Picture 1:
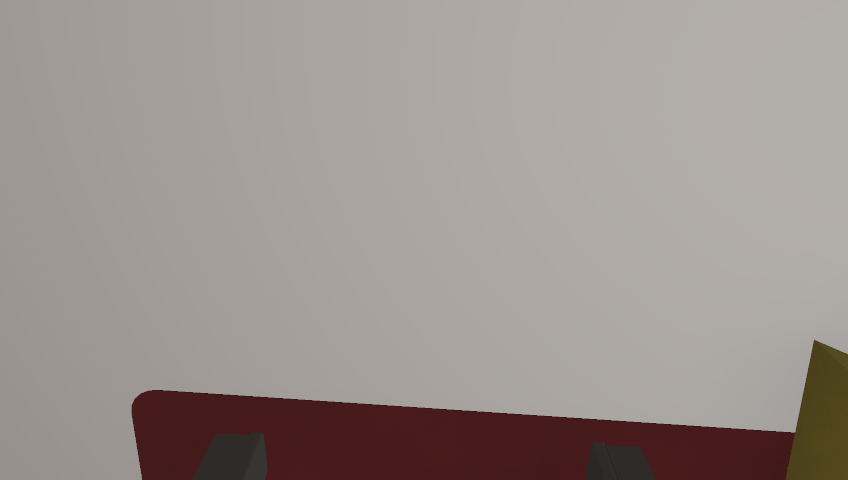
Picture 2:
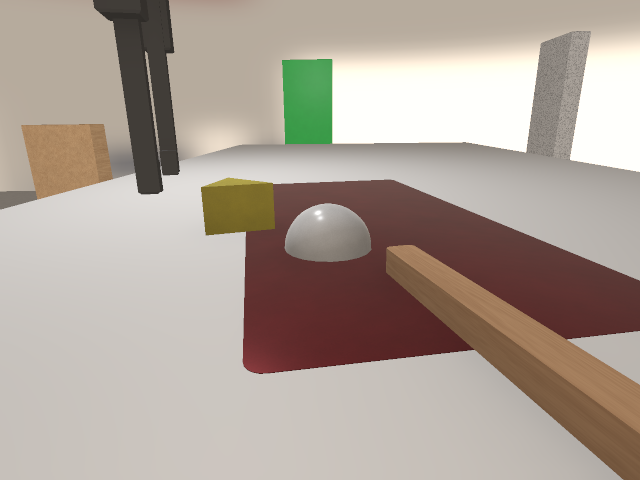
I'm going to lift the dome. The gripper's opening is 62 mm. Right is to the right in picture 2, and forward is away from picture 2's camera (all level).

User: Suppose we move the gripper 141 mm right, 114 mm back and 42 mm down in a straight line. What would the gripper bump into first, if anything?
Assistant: Nothing
